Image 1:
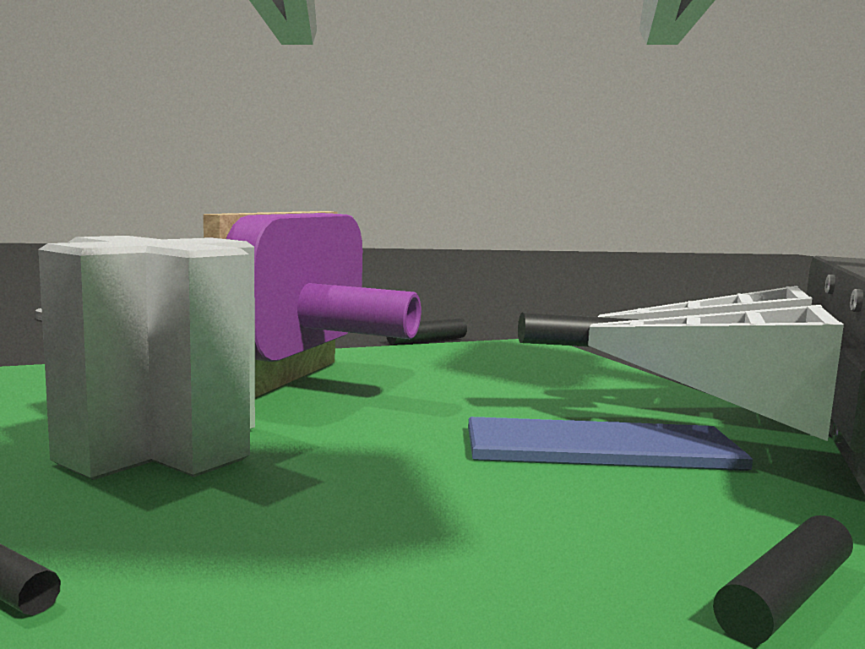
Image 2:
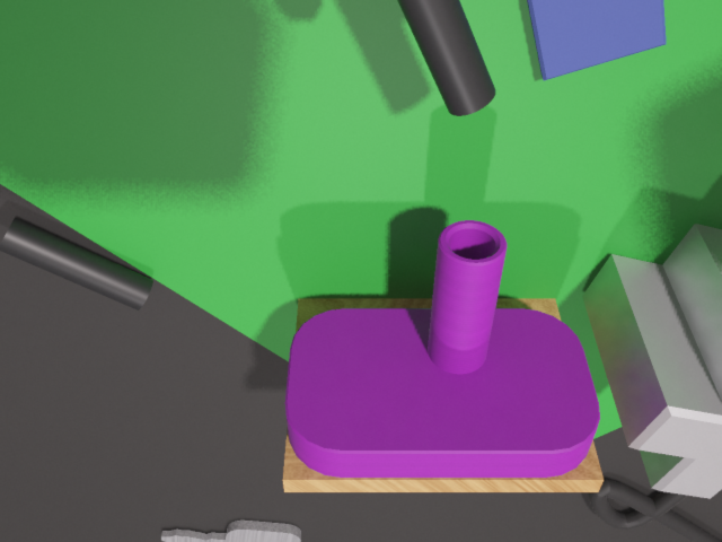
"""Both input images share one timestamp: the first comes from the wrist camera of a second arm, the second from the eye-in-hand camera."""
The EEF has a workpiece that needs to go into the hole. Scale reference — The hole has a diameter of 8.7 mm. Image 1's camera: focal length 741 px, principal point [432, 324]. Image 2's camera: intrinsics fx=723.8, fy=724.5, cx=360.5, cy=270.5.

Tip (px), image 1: [521, 327]
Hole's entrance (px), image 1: [413, 315]
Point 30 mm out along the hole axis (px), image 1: [523, 326]
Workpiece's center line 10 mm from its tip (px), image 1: [558, 329]
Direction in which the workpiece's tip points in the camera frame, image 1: [-0.99, -0.06, -0.13]
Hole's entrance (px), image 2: [472, 240]
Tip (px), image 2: [471, 100]
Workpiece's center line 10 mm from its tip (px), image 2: [448, 45]
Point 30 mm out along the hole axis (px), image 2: [493, 96]
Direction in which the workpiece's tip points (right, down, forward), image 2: [0.44, 0.67, 0.59]
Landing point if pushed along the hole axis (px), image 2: [455, 237]
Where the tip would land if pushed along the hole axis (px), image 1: [417, 317]
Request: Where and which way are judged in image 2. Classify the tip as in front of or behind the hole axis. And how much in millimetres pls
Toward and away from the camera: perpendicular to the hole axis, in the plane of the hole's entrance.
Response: 0.3 mm behind
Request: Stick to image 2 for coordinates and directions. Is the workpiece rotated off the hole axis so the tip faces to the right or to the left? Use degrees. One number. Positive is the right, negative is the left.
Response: 26.2
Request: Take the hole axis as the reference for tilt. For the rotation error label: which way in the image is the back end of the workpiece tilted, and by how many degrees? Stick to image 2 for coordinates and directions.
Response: Left, 26.2°
